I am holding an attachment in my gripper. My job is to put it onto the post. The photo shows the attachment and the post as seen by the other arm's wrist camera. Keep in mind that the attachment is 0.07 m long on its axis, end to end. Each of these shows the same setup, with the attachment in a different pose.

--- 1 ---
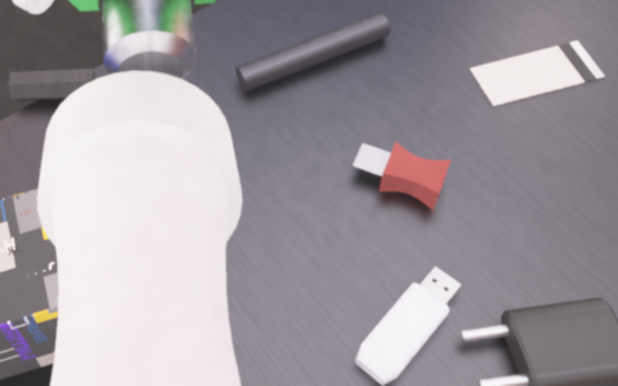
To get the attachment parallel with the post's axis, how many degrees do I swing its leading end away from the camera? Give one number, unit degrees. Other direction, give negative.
-21

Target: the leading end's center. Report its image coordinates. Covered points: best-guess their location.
(137, 149)

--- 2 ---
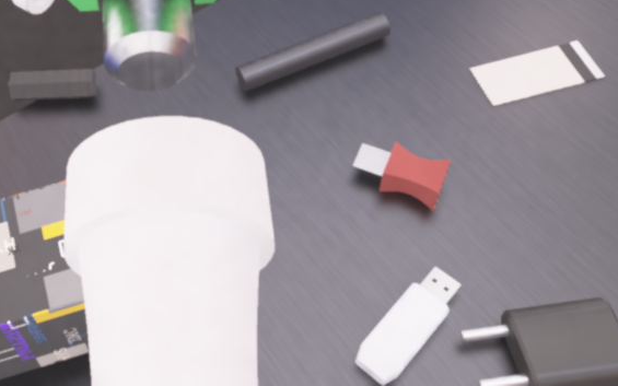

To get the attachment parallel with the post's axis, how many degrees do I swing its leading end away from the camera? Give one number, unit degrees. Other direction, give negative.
0

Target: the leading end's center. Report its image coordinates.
(165, 170)

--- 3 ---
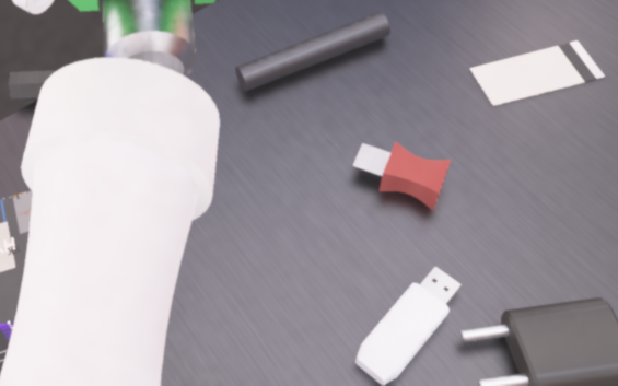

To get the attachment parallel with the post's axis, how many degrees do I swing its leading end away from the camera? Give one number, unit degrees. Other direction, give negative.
0

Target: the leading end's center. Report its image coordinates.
(128, 112)

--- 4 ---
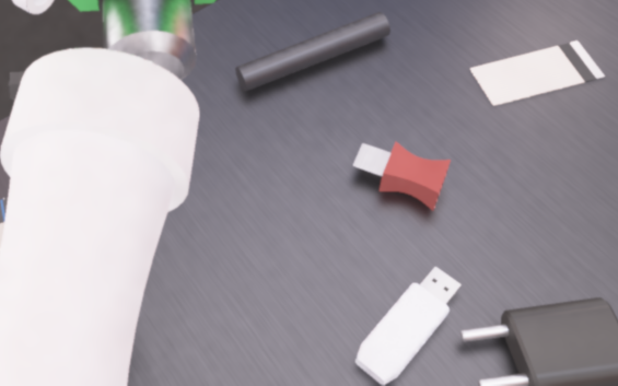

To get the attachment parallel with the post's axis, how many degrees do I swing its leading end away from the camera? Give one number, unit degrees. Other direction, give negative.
2

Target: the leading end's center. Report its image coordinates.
(109, 102)

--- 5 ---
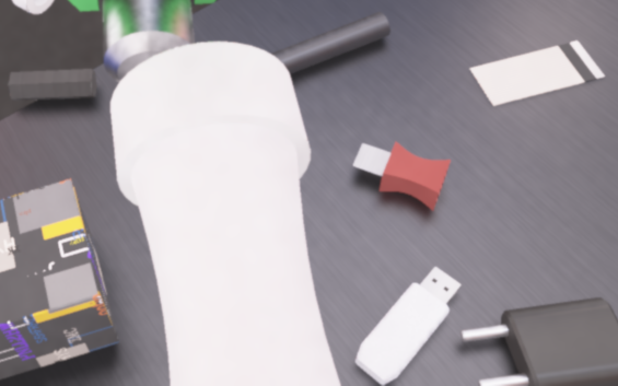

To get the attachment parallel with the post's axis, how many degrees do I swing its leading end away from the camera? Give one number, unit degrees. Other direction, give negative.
0

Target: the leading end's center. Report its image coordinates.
(200, 99)

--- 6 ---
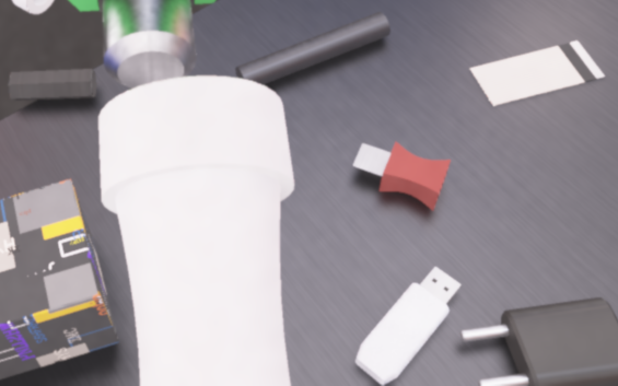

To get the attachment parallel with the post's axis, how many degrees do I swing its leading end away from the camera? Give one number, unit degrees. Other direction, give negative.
12

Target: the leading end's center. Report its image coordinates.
(189, 114)

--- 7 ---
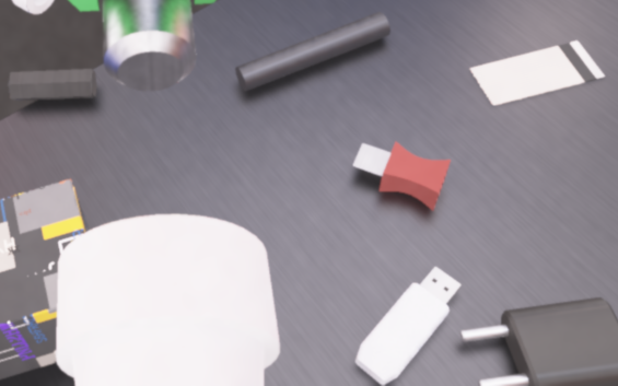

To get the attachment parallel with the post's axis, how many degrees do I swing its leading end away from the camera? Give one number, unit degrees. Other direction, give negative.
0

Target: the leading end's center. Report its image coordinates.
(162, 261)
